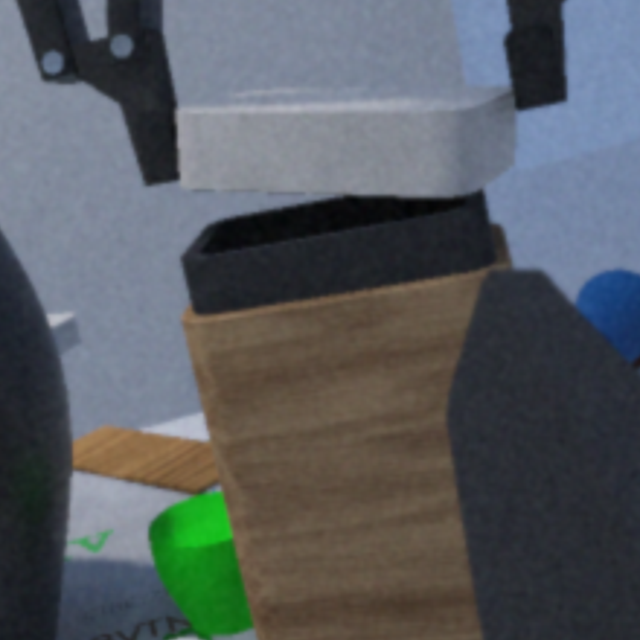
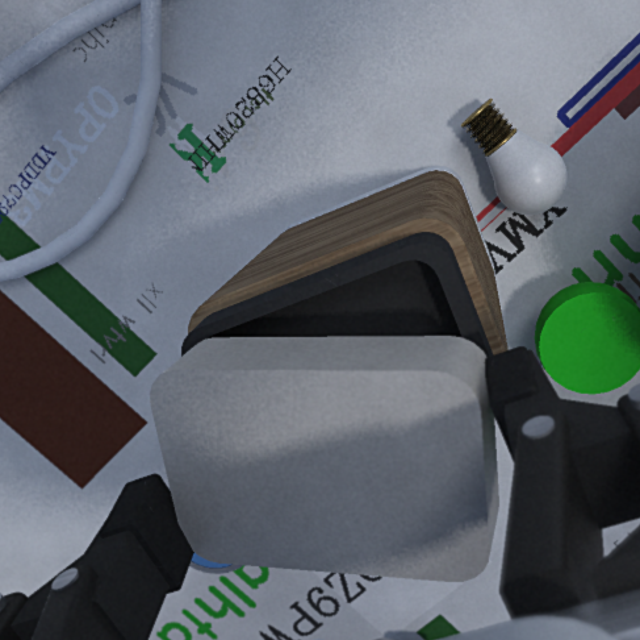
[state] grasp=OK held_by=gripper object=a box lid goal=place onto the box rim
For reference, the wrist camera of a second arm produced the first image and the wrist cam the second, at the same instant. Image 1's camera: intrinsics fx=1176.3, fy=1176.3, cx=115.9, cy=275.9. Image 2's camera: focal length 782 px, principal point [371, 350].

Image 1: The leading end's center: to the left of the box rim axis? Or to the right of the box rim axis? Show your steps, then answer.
Leading end at [346, 175], box rim at [333, 214]
Gap along the axis ≈ 5.7 mm
Pushed straight on, it lands at [351, 202]
Its miss has a component of 20.4 px to the right
Scale that way ≈ 5.11 px/mm
Offset = 20.4 / 5.11 = 4.0 mm
Answer: Right
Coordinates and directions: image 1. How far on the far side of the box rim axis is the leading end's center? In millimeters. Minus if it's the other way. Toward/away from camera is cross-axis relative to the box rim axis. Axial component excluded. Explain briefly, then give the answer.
Image 1: leading end at [346, 175], box rim at [333, 214]
Image 2: leading end at [341, 434], box rim at [340, 376]
Let g be the gap along the axis, d the offset away from image 1's camera, and s the offset to the right in image 1
s ≈ 4.0 mm
In image 1 it looks 7.3 mm out along the axis: 0.98 g + 0.19 d = 7.3
In image 2 it looks 4.3 mm across the axis (right is positive): 0.76 d - 0.65 s = 4.3
Solving: g = 5.7 mm, d = 9.1 mm
Answer: 9.1
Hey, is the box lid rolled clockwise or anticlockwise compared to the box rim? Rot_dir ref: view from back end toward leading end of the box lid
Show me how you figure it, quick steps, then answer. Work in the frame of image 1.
Across its leading end, its midline runs from [214, 172] to [496, 179]
Matched to the box rim, that would run from [200, 179] to [501, 171]
So it's rolled about 17° clockwise
Answer: Clockwise
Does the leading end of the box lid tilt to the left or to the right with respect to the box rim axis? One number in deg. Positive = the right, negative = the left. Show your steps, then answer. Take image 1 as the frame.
Leading end at [346, 175]
10 mm back along its center line: [345, 126]
If it were straight, that would be at [336, 127]
The difference has a component of 8.6 px to the right
At about 5.11 px/mm, that's 8.6 / 5.11 = 1.7 mm
Its back end leans asin(1.7 / 10) = 10° that way, so its leading end points to the left
Answer: -10
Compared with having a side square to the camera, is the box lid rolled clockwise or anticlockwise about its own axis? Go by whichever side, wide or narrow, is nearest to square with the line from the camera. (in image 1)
Clockwise
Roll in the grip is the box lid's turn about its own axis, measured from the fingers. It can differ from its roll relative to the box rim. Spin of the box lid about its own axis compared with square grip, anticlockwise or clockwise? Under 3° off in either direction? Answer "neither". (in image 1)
Clockwise
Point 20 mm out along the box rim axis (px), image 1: [312, 115]
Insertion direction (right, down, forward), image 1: [0.23, 0.95, 0.20]
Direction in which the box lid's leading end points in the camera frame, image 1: [0.07, 0.97, 0.24]
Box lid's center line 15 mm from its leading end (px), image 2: [316, 475]
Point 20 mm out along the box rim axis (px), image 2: [323, 418]
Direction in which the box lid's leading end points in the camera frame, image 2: [0.26, -0.38, 0.89]
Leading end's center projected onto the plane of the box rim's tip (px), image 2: [345, 422]
